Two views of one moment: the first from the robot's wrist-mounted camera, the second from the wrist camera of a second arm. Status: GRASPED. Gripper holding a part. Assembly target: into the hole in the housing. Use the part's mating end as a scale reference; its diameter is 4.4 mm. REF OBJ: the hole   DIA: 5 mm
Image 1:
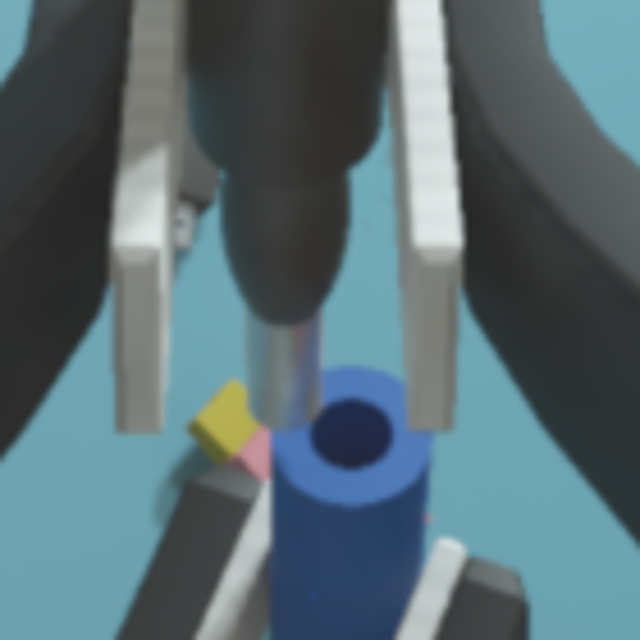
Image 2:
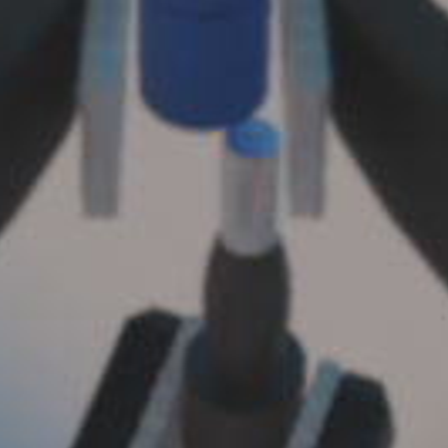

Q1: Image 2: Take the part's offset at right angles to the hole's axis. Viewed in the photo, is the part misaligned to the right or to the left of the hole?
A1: Right

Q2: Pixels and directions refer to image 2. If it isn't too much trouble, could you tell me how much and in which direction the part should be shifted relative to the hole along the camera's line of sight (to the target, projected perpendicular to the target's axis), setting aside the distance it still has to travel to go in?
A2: 2 mm away from the camera
